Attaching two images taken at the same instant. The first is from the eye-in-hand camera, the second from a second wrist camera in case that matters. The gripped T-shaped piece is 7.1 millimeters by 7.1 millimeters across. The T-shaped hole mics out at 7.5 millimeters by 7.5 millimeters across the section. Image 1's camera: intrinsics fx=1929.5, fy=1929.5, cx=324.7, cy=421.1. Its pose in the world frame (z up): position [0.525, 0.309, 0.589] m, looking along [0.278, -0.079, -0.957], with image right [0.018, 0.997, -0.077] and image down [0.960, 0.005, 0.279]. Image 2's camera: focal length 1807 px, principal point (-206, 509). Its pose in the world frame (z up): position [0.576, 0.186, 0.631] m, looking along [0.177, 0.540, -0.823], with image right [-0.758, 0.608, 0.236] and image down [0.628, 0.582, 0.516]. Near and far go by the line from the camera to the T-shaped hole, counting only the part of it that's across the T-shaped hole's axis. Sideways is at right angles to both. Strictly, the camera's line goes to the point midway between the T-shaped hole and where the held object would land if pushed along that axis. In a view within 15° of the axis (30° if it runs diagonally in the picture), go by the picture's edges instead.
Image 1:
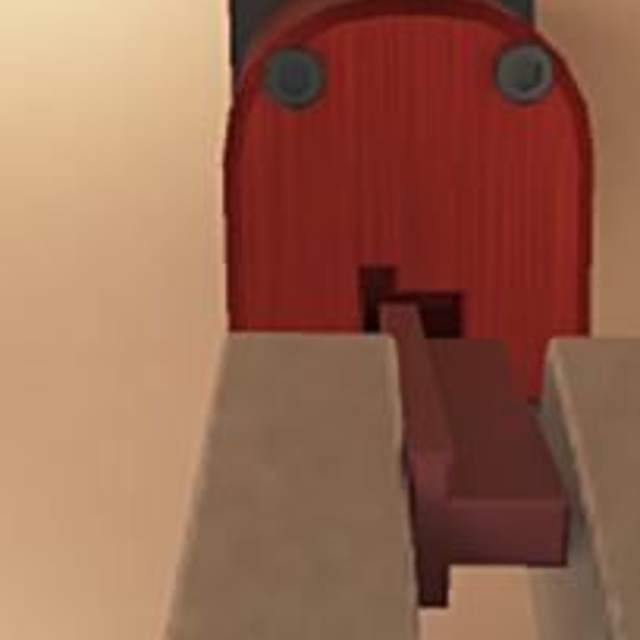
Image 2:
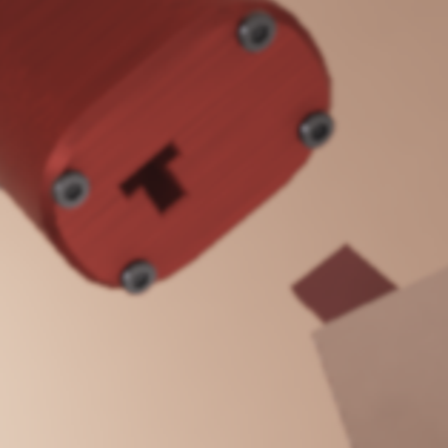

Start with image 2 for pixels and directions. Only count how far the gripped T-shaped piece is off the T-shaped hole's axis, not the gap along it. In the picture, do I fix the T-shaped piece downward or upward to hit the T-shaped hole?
Fix it downward in the picture.

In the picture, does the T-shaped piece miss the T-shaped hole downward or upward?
It misses upward in the picture.

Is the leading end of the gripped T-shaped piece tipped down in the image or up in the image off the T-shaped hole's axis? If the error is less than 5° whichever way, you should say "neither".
neither

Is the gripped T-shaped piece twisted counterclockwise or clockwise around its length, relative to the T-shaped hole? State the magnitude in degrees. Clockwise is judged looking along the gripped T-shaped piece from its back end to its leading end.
Clockwise, 2°

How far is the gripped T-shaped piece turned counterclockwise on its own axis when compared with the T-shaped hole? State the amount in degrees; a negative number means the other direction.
-2
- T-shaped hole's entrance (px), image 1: (413, 318)
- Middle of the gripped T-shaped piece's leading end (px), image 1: (440, 362)
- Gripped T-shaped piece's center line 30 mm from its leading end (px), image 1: (486, 528)
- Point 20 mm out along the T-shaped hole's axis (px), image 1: (431, 387)
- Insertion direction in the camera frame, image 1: [-0.01, -0.28, 0.96]
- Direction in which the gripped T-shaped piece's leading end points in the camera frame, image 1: [-0.01, -0.27, 0.96]
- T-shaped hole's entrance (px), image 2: (160, 185)
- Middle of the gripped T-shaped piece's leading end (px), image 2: (328, 285)
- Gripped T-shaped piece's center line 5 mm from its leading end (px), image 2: (354, 308)
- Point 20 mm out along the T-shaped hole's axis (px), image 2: (243, 265)
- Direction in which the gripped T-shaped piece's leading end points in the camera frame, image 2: [-0.29, -0.56, 0.77]
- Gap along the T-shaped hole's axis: 31 mm
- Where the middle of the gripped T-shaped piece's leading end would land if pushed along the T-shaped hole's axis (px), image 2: (190, 158)
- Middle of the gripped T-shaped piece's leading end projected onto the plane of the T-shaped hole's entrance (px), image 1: (410, 258)
